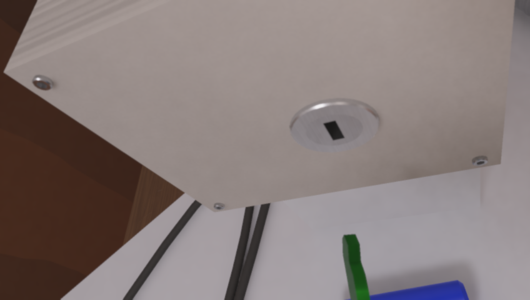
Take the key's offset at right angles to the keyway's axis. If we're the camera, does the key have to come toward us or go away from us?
toward us

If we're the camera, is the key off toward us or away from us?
away from us

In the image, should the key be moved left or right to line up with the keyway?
Left

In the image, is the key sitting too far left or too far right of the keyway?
Right

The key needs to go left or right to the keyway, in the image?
Left

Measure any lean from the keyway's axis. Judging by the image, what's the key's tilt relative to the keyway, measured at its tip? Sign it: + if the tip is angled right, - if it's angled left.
-5°

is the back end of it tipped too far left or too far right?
right

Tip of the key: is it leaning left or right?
Left.
